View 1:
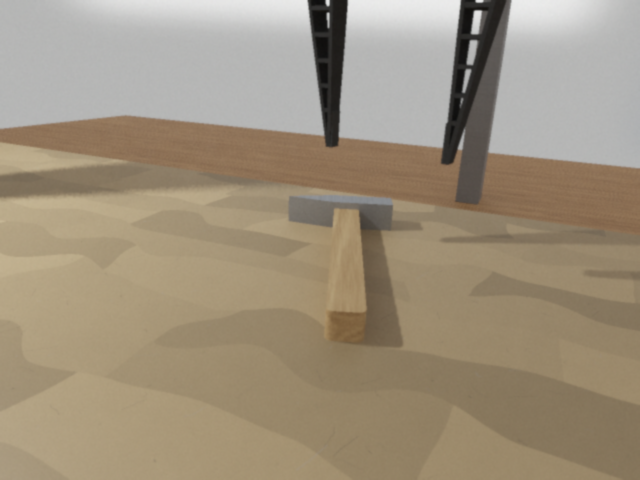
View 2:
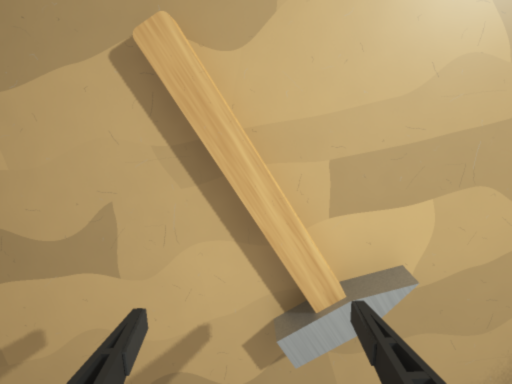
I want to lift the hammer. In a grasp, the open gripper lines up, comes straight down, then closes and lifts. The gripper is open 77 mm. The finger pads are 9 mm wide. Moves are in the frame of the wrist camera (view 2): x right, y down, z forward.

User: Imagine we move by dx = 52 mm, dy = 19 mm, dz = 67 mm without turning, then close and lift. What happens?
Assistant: It's held firmly, and lifts cleanly.

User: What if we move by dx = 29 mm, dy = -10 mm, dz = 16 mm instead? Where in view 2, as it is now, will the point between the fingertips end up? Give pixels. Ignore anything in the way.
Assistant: (318, 278)

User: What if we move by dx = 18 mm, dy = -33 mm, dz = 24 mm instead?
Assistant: (291, 222)
